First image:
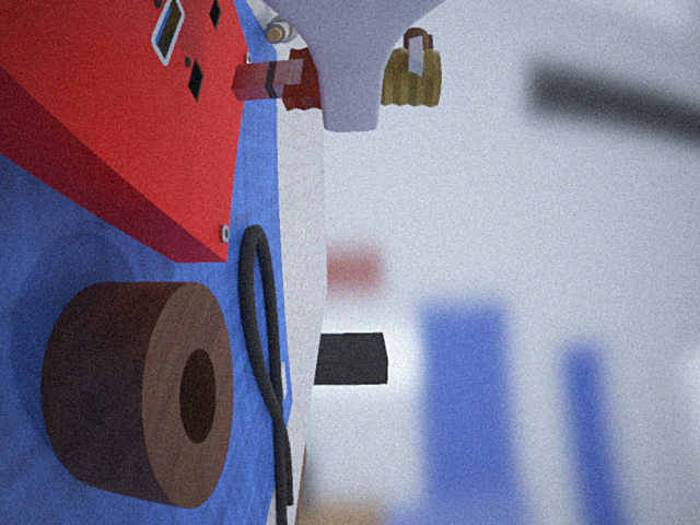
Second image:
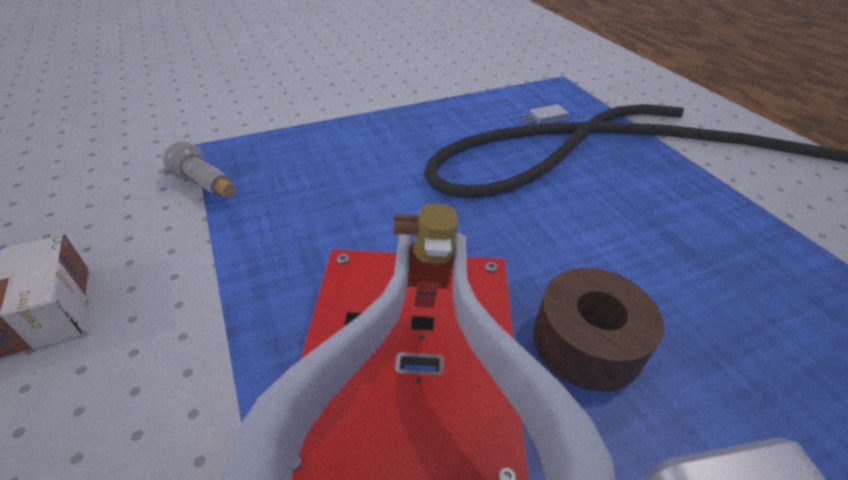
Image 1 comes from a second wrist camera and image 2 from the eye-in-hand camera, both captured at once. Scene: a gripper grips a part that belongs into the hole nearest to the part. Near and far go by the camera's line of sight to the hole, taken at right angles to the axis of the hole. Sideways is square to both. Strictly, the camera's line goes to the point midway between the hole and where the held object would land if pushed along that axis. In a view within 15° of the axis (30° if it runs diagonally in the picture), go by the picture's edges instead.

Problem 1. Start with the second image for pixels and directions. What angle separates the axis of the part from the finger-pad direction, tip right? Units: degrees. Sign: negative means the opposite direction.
-4.4
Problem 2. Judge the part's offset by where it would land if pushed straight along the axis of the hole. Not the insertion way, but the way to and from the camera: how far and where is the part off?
2 mm too far from the camera
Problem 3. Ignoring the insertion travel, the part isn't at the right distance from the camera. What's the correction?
Bring it closer to the camera.
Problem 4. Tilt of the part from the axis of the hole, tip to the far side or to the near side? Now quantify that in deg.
5.0° to the far side
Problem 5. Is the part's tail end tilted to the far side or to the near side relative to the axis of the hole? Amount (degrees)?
5.0° to the near side
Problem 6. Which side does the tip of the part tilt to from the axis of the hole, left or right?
left
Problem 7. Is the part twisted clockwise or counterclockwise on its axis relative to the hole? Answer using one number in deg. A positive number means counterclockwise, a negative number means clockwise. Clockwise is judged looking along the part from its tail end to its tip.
3.8
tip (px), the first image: (237,83)
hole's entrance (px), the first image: (196,80)
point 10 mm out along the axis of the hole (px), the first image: (243,74)
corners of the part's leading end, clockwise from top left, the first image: (236,64), (243,77), (237,101), (230,89)
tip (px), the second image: (423,301)
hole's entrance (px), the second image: (422,322)
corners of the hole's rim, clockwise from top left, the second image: (412,316), (433,317), (433,330), (411,328)
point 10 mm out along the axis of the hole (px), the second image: (423,303)
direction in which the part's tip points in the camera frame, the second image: [-0.10, 0.65, 0.75]
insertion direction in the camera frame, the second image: [-0.03, 0.72, 0.69]
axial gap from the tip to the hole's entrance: 8 mm
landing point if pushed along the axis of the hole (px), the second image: (423,317)
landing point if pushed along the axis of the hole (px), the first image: (199,87)
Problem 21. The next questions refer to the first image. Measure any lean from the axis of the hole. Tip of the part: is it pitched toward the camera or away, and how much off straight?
Away, 6.6°
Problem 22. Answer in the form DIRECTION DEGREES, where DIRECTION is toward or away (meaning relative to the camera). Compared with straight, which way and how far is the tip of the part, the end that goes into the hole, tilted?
away 6.6
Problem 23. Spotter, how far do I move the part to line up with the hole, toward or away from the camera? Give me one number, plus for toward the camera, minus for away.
+2 mm
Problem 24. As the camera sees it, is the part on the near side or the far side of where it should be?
the far side
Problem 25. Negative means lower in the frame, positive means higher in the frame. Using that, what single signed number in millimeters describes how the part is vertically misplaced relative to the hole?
-2 mm
